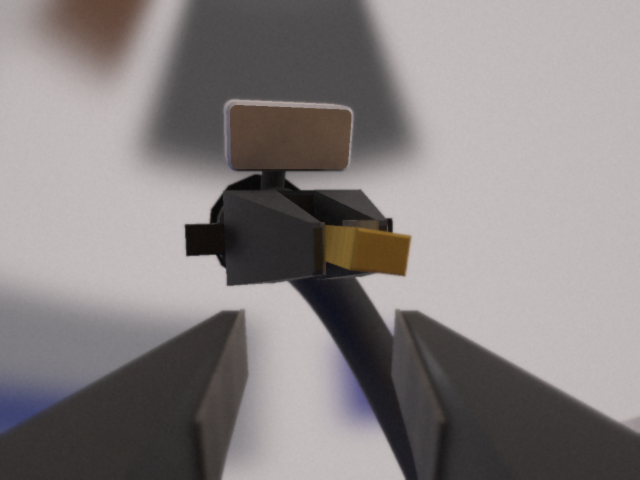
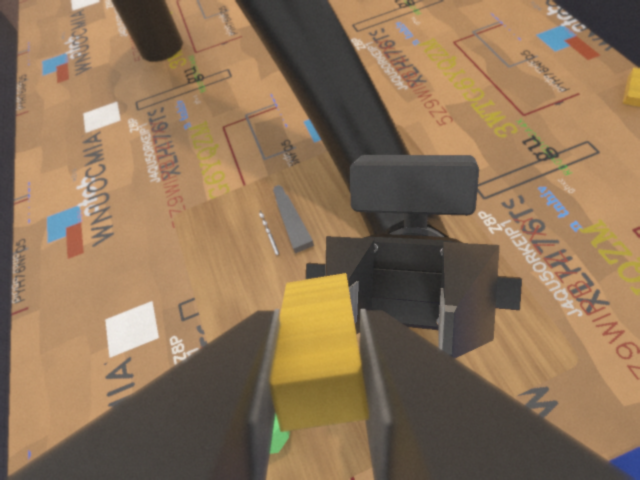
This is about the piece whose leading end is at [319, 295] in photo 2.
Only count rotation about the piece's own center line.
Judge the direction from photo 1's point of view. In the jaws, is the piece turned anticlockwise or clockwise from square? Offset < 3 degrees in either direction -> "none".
clockwise
